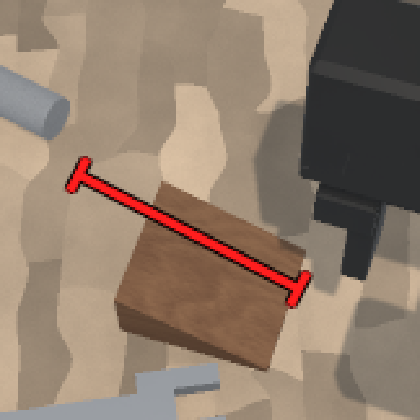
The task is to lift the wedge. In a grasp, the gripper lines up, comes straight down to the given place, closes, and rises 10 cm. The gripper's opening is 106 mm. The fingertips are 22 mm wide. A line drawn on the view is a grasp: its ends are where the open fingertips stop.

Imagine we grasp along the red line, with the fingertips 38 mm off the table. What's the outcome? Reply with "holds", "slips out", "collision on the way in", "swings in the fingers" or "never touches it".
never touches it
